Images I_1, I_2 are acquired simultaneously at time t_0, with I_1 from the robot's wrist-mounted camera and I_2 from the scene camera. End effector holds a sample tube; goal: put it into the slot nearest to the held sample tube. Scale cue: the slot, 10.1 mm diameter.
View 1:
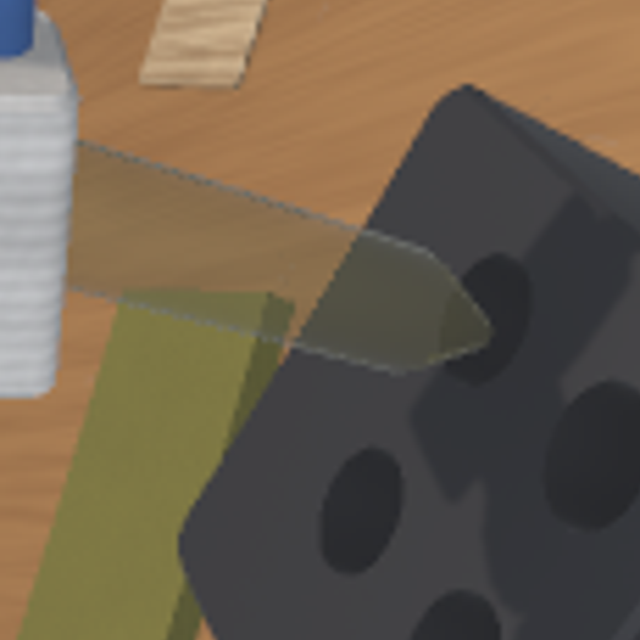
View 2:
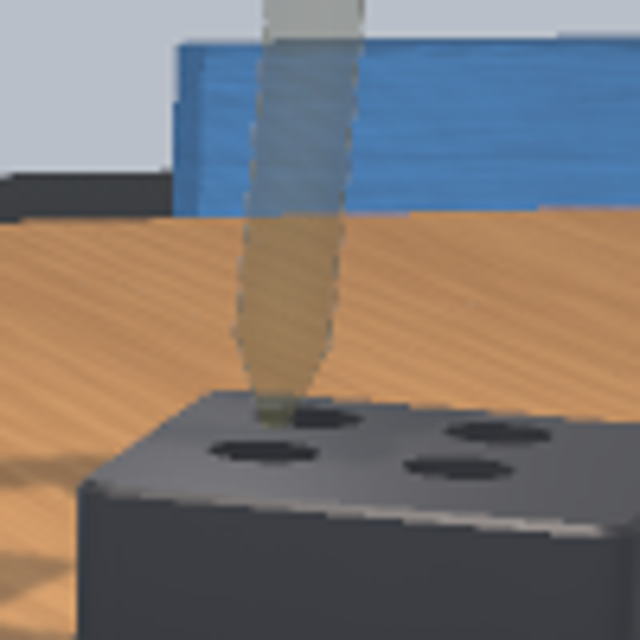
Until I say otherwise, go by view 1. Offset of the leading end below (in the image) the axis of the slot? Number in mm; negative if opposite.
0.9
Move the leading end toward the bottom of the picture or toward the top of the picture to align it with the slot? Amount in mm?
0.9 mm up
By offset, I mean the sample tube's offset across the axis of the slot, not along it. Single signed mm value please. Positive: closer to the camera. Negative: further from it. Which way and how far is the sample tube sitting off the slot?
2.3
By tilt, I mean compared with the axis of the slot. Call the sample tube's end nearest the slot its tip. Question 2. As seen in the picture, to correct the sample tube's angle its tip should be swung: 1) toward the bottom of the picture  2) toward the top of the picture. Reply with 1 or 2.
1
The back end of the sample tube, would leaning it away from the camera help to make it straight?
Yes
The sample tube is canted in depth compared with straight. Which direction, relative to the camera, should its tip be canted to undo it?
Toward the camera
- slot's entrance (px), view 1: (484, 319)
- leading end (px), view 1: (480, 332)
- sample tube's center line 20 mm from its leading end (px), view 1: (273, 271)
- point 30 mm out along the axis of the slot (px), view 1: (141, 173)
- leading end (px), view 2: (273, 428)
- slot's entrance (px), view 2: (264, 451)
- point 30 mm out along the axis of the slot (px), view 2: (274, 106)
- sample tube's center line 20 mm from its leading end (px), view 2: (296, 198)
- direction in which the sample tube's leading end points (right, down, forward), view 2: [-0.11, 0.98, 0.18]
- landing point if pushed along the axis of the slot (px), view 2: (273, 447)
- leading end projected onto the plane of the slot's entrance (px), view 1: (497, 339)
